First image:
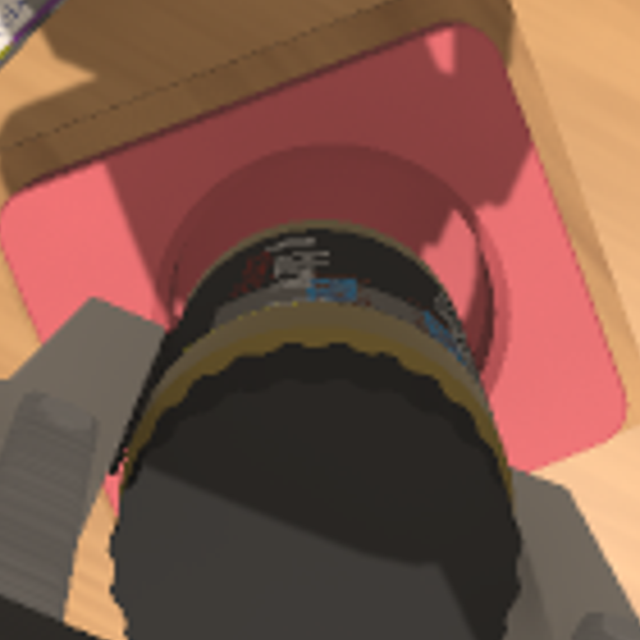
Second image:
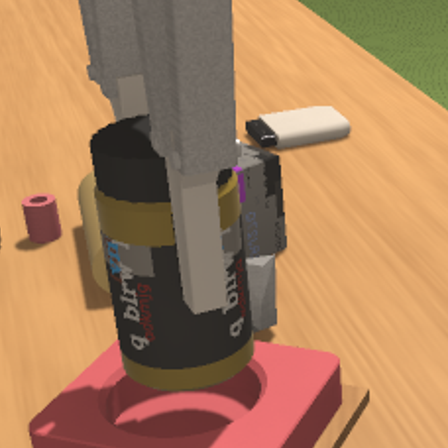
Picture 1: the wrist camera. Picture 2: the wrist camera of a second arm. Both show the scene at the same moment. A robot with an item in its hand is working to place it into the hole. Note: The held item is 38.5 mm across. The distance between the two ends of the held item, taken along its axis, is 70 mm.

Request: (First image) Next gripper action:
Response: It's lined up and straight, so slide it straight in.
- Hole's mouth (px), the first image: [331, 321]
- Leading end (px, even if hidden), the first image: [319, 357]
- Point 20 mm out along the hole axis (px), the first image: [331, 360]
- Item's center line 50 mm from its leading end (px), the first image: [316, 492]
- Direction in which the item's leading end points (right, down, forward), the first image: [0.03, -0.02, 1.00]
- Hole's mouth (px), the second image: [183, 388]
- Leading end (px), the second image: [189, 359]
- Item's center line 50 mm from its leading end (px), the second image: [168, 203]
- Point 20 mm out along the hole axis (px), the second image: [174, 330]
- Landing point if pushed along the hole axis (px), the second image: [193, 386]
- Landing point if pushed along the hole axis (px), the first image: [319, 339]
